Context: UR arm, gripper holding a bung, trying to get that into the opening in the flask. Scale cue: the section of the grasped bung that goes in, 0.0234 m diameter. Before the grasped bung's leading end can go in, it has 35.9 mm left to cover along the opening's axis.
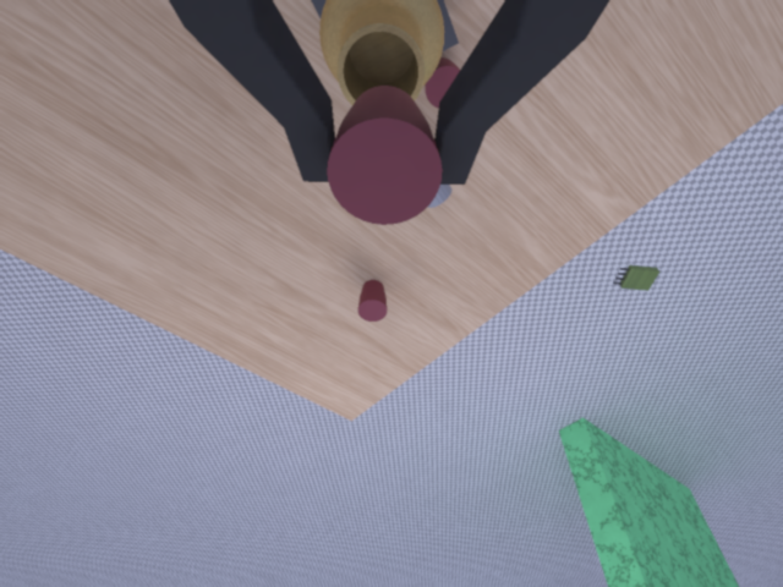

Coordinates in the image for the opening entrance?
[380, 73]
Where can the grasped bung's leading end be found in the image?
[385, 123]
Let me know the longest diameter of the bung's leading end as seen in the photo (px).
72 px
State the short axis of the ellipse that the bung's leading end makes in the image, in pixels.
71 px
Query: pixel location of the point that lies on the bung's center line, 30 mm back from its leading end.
[384, 174]
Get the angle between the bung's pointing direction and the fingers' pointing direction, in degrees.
70°
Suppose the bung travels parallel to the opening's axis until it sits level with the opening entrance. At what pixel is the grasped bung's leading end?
[385, 82]
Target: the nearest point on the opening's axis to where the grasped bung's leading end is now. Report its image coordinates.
[379, 113]
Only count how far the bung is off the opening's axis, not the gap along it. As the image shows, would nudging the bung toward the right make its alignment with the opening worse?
Yes
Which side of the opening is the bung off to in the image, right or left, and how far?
Right, 1.5 mm
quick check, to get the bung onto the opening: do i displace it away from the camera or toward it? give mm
toward the camera, 2.6 mm
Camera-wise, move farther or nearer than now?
Nearer
